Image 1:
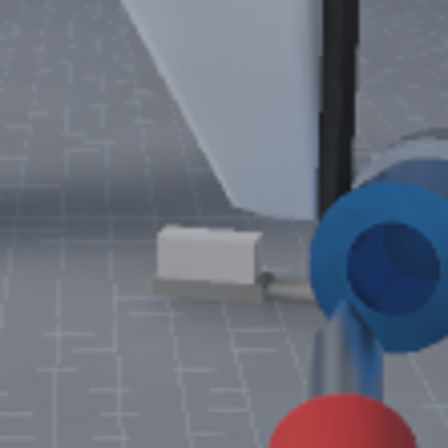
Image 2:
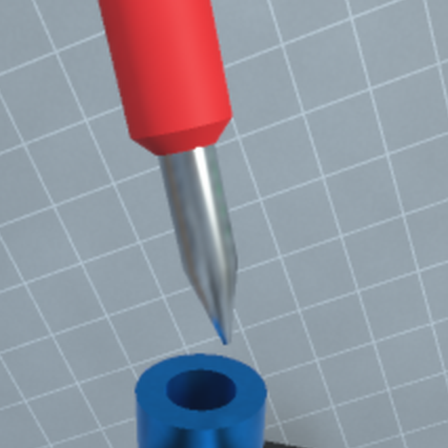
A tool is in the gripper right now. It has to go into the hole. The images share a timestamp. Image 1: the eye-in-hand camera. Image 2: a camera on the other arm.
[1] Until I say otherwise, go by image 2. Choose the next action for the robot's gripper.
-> Tilt the tool's back end 13 degrees right and 15 degrees to the near side, pivoting on its tip. Shift the tool 2.6 mm left and 2.2 mm to the near side. Then guide it straight in.
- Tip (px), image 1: (346, 304)
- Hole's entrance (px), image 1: (392, 269)
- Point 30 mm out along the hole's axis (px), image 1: (296, 361)
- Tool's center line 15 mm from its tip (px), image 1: (344, 404)
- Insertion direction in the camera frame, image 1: [0.20, -0.31, 0.93]
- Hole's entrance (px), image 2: (201, 389)
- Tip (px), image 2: (227, 343)
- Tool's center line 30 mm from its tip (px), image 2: (161, 34)
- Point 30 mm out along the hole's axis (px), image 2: (204, 97)
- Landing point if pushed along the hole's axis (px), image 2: (226, 378)
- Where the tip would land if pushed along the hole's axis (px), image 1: (358, 292)
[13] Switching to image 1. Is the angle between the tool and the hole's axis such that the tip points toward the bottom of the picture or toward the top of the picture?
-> Up
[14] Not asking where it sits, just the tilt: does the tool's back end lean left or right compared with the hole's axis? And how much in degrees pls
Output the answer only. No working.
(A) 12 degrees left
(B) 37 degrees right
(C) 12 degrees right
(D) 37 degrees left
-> C
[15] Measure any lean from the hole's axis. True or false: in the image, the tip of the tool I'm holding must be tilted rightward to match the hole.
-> True
